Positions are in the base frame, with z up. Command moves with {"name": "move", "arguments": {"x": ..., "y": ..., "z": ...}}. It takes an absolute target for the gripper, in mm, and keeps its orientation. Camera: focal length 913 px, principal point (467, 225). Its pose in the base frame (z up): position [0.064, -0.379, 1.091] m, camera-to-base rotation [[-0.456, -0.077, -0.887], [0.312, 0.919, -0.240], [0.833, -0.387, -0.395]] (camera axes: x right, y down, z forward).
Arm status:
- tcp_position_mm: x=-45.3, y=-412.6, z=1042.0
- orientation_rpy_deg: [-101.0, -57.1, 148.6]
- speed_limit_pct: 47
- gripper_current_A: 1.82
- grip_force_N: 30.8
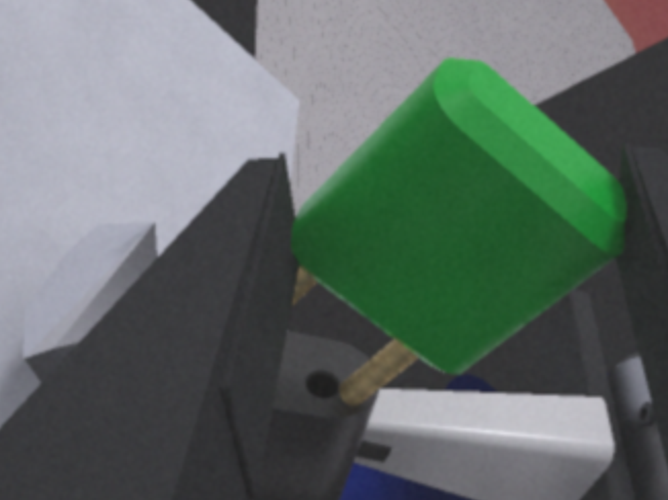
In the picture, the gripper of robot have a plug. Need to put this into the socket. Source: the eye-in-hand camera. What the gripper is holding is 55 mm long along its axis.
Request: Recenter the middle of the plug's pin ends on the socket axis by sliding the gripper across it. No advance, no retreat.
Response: {"name": "move", "arguments": {"x": -42.3, "y": -415.1, "z": 1038.7}}
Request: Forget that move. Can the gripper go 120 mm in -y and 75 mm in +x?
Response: {"name": "move", "arguments": {"x": 29.7, "y": -532.6, "z": 1042.0}}
